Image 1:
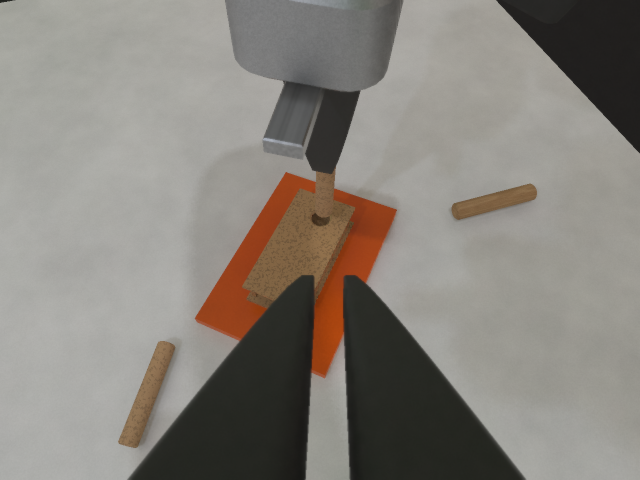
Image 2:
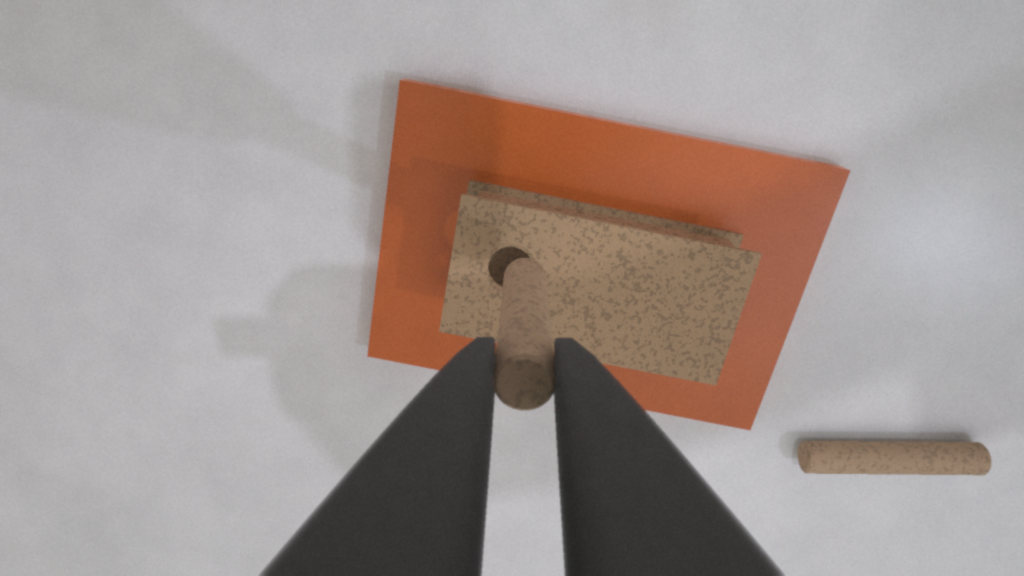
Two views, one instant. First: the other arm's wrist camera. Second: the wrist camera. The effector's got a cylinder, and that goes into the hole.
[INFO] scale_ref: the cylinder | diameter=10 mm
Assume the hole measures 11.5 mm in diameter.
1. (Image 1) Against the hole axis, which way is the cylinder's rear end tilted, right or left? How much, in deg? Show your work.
Tip at (323, 210)
30 mm back along its center line: (325, 179)
If it were straight, that would be at (323, 177)
The difference has a component of 1.8 px right
At about 1.9 px/mm, that's 1.8 / 1.9 = 0.9 mm
Its rear end leans asin(0.9 / 30) = 2° that way, so its tip points left
Answer: 2 degrees right
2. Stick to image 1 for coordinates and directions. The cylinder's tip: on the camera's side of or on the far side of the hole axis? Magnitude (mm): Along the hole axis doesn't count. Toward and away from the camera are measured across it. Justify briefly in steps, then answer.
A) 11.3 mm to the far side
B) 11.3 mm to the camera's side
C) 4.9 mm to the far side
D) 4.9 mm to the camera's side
Image 1: tip at (323, 210), hole at (320, 217)
Image 2: tip at (525, 277), hole at (510, 269)
Let g be the gap along the axis, d the offset away from image 1's camera, and s the offset to the right in image 1
s ≈ 1.7 mm
In image 1 it looks 3.7 mm out along the axis: 0.57 g + 0.82 d = 3.7
In image 2 it looks 3.8 mm across the axis (right is positive): -0.92 d - 0.39 s = 3.8
Solving: g = 13.5 mm, d = -4.9 mm
Answer: D
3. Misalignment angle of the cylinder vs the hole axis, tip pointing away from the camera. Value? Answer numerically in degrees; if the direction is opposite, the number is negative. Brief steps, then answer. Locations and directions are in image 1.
Tip at (323, 210)
30 mm back along its center line: (325, 179)
If it were straight, that would be at (323, 177)
The difference has a component of 1.9 px towards the camera
At about 1.47 px/mm, that's 1.9 / 1.47 = 1.3 mm
Its rear end leans asin(1.3 / 30) = 2° that way, so its tip points away from the camera
Answer: +2
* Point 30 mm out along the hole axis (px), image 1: (320, 186)
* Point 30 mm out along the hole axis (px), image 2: (502, 316)
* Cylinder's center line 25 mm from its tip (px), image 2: (524, 316)
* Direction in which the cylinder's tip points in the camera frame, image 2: [0.02, -0.33, 0.94]
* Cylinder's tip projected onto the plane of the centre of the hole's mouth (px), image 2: (526, 259)
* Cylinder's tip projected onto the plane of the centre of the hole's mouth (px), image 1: (323, 223)
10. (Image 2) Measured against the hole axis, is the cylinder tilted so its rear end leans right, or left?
Right
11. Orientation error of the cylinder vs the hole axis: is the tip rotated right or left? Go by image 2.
Left
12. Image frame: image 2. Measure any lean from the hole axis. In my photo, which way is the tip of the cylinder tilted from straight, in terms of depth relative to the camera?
Away from the camera
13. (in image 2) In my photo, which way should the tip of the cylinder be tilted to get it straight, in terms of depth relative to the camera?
Toward the camera
